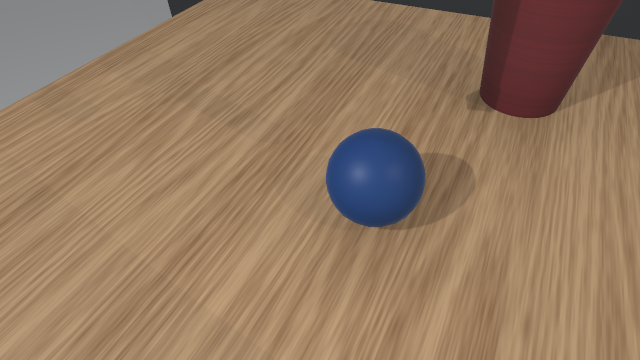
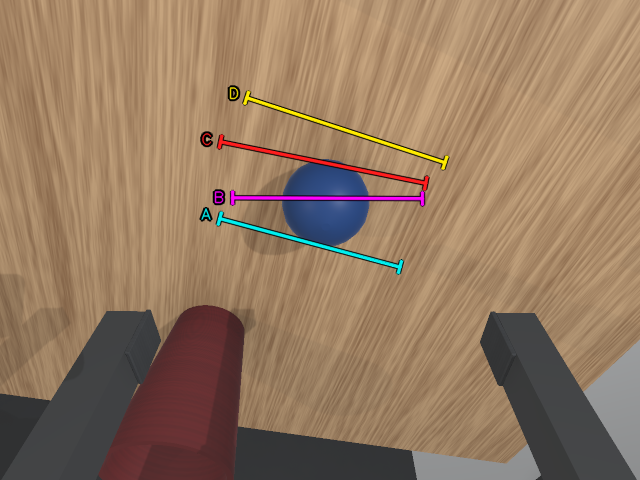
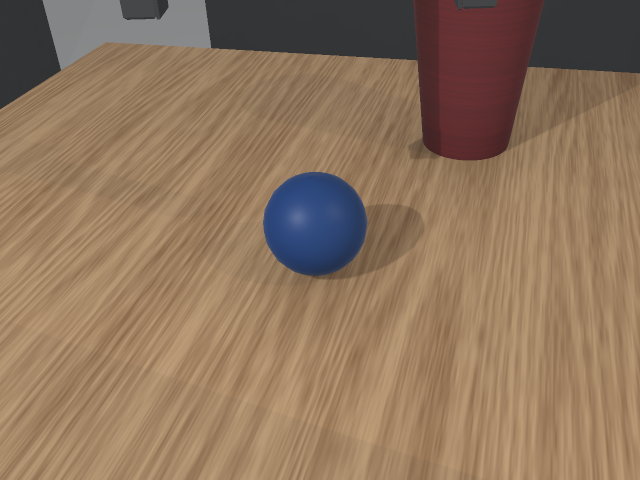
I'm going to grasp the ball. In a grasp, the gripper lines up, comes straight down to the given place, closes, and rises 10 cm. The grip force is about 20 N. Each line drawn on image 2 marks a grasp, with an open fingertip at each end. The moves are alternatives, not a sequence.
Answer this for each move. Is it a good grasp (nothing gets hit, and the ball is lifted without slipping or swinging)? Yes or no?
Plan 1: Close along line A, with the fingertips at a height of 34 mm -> No
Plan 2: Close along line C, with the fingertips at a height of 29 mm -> No
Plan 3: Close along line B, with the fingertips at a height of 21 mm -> Yes
